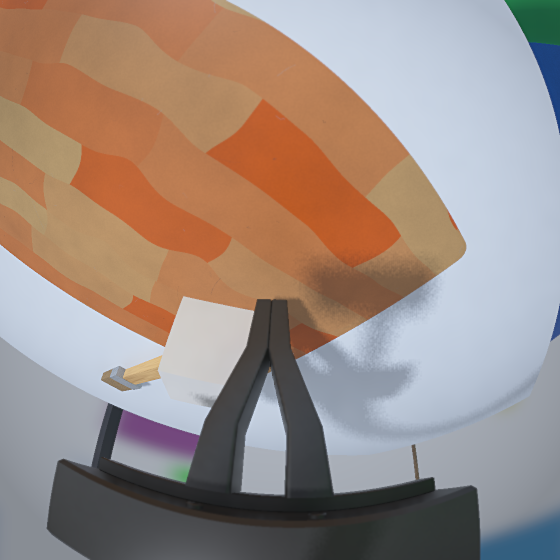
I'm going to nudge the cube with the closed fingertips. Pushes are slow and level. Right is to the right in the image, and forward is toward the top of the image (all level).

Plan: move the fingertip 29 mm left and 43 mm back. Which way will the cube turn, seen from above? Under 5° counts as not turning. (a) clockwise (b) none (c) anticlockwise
a
